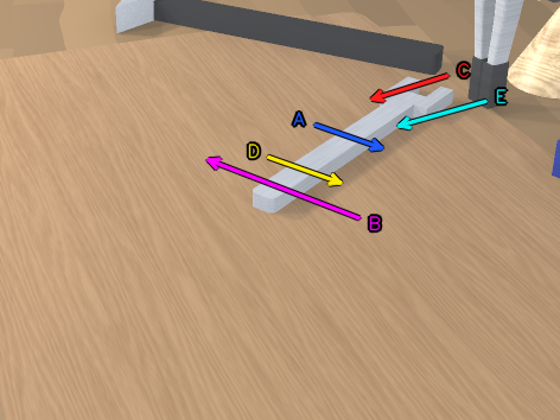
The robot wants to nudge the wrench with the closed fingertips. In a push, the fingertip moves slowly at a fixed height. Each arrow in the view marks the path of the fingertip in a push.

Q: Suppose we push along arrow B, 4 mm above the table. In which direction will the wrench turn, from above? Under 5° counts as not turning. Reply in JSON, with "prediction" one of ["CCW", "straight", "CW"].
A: {"prediction": "CW"}
